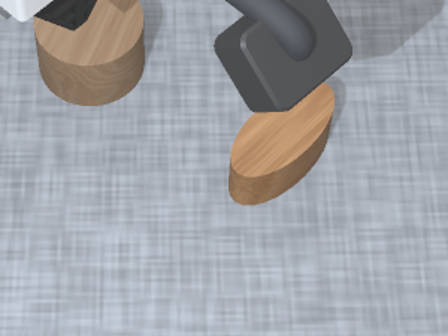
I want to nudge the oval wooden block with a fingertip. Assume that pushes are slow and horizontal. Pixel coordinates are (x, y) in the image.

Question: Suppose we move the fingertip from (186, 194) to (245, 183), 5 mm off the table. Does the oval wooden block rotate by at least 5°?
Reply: Yes
